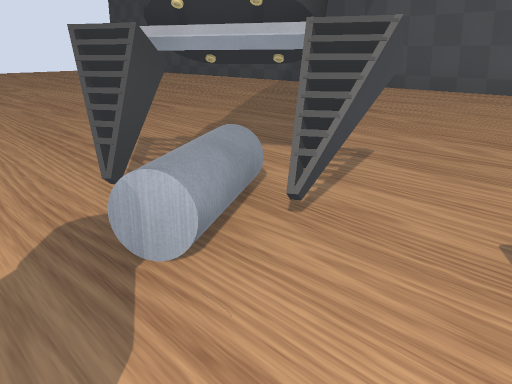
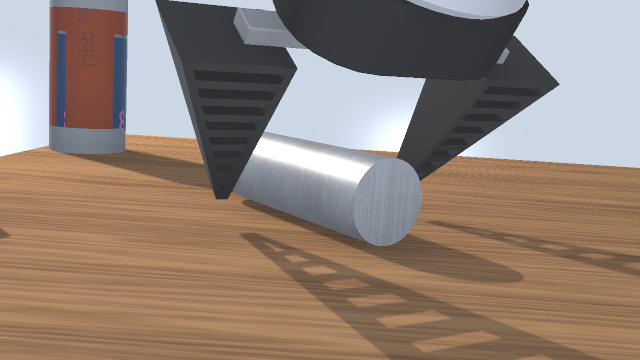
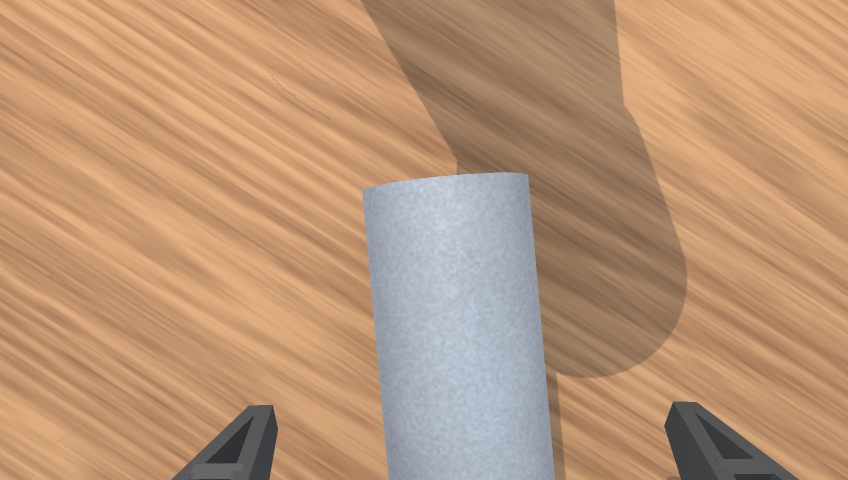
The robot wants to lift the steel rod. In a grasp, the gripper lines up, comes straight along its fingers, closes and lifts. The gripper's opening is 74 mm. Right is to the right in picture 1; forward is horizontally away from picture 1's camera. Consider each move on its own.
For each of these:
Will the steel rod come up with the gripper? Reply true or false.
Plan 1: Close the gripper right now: true
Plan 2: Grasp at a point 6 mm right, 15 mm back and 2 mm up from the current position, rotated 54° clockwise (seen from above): false
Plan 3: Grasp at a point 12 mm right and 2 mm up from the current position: true
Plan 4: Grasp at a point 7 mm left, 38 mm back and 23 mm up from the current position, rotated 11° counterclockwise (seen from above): false
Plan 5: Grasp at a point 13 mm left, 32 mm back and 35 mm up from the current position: false
